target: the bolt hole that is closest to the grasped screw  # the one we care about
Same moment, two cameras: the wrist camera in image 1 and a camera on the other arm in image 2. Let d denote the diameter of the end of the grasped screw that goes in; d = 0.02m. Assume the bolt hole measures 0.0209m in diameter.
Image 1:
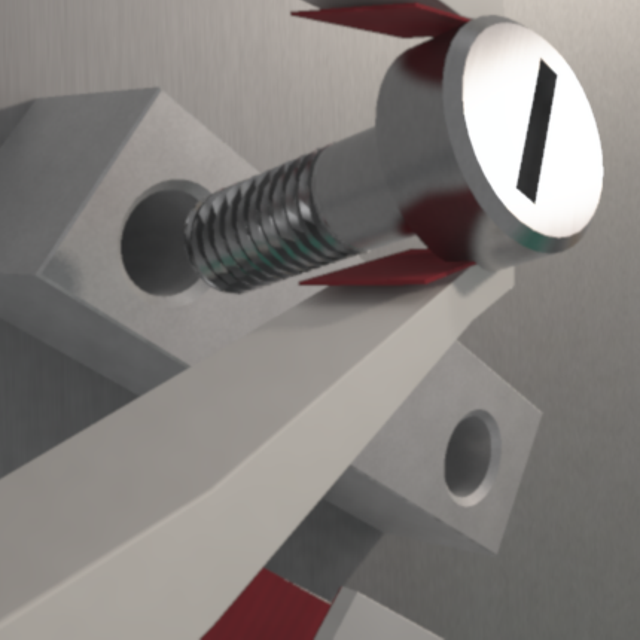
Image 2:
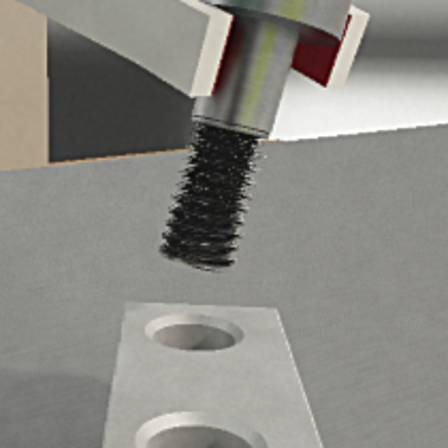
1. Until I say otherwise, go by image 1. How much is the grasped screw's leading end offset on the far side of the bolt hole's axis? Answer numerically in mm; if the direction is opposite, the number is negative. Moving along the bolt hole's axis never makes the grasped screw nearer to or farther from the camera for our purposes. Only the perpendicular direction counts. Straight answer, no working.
-2

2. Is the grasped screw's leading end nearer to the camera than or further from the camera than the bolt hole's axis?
nearer

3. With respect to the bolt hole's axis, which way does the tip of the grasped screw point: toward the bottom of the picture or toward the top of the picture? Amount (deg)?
down, 15°

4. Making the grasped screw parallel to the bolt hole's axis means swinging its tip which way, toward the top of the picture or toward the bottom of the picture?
up
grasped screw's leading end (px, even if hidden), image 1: (228, 243)
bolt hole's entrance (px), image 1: (176, 242)
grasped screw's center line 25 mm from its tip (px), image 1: (321, 208)
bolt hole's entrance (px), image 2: (194, 331)
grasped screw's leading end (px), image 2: (194, 262)
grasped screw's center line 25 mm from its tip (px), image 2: (221, 162)
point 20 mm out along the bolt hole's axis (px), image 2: (198, 255)
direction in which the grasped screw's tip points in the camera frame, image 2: [-0.23, 0.95, 0.22]
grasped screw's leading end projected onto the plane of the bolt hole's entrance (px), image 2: (190, 328)
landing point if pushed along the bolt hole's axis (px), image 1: (166, 241)
